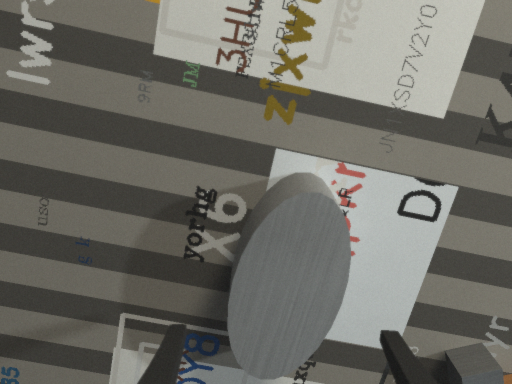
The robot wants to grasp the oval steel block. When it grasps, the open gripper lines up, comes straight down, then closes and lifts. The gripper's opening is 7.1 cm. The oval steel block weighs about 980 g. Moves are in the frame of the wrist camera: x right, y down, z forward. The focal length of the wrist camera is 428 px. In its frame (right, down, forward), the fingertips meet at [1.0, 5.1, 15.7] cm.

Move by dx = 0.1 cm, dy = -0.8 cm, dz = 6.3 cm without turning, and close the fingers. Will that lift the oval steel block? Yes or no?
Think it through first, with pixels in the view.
Open fingertips: [207, 273] and [346, 277]
Their height above the table: 0.7 cm
Way in: clear.
The fingers overlap it by 2.4 cm from their tips.
Width at the pads: 5.2 cm
Once gripped, the pads press on it head-on.
Weight: about 980 g
Center of mass: [285, 275], 0.5 cm horizontally from the middle of where it's gripped
The pads can hold that.
Answer: Yes

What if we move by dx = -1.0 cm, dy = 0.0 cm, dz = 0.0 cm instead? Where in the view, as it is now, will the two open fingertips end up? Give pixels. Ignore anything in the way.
[158, 329] and [351, 334]

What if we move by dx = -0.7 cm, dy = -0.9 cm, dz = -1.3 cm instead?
[157, 313] and [369, 320]

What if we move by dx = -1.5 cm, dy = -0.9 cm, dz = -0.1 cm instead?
[143, 303] and [338, 309]
